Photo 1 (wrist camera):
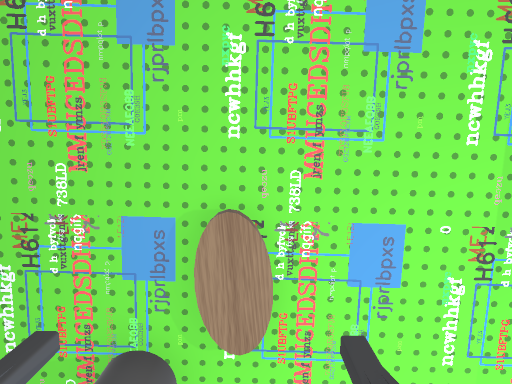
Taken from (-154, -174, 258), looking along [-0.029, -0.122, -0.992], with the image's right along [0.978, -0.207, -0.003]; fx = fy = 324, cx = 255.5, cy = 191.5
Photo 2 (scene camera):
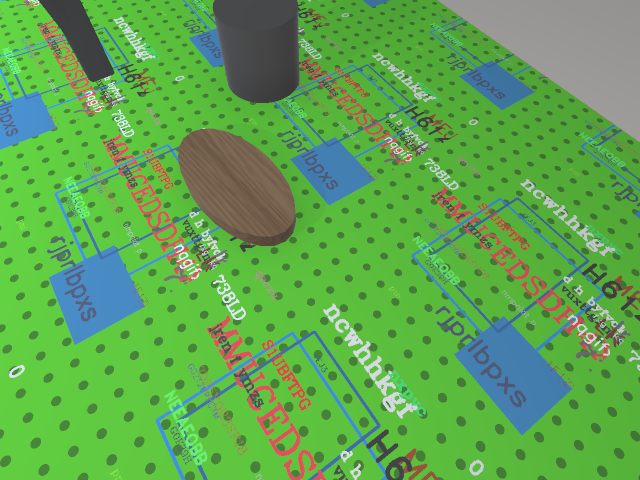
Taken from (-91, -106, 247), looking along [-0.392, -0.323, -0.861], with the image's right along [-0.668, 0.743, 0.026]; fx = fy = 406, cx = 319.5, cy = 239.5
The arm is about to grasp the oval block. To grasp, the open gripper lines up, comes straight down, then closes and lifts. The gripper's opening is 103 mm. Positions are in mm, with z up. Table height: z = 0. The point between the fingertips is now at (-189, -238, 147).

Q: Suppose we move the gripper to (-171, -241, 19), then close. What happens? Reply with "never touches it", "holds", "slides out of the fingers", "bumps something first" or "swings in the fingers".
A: never touches it

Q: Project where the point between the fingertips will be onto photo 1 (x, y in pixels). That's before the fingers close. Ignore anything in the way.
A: (253, 242)

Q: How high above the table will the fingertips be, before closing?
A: 19 mm

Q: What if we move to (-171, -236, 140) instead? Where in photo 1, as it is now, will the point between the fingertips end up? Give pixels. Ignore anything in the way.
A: (247, 317)

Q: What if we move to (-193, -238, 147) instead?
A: (189, 344)
